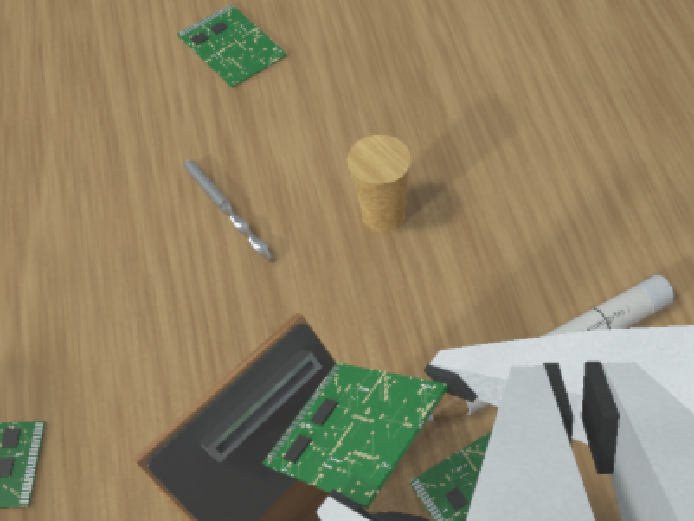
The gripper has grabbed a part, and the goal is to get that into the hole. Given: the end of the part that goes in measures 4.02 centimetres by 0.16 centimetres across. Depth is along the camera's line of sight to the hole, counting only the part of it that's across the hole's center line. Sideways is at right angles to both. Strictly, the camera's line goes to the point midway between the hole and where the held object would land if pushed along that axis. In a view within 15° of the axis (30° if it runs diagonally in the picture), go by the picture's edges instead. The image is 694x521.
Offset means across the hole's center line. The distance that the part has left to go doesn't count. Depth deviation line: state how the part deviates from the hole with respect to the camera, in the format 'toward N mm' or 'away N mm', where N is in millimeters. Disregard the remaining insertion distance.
away 6.1 mm
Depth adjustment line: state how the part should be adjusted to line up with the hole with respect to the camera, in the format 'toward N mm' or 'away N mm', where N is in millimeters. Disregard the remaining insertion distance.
toward 6.1 mm
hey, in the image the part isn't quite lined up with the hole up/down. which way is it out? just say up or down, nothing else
up
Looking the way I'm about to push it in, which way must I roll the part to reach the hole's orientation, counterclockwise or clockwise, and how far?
Clockwise, 9°.
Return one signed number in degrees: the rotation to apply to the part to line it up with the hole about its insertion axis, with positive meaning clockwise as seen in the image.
9
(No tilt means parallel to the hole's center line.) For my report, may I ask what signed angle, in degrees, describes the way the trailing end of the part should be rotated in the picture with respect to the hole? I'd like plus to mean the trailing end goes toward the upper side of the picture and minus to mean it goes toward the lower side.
-5°
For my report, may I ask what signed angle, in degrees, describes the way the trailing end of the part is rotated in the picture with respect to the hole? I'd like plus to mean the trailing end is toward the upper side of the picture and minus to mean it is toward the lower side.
+5°
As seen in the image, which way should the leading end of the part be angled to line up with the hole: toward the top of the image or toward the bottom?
top
